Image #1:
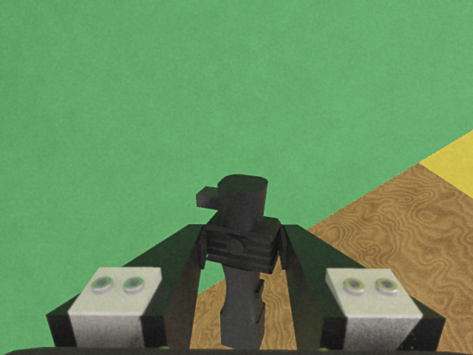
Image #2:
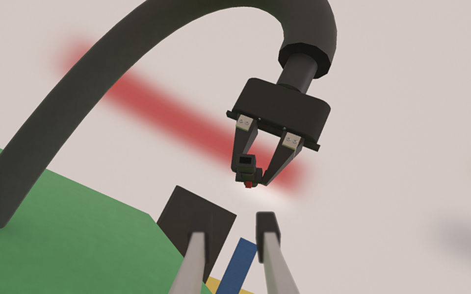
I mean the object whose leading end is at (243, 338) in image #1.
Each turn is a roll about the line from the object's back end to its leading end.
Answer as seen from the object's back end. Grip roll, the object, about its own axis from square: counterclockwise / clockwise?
clockwise

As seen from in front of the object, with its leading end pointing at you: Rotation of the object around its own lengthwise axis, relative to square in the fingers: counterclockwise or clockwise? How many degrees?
19° counterclockwise

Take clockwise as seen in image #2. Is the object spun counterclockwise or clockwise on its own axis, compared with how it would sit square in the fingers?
counterclockwise

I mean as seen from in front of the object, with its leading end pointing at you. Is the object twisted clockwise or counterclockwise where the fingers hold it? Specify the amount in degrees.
19° counterclockwise
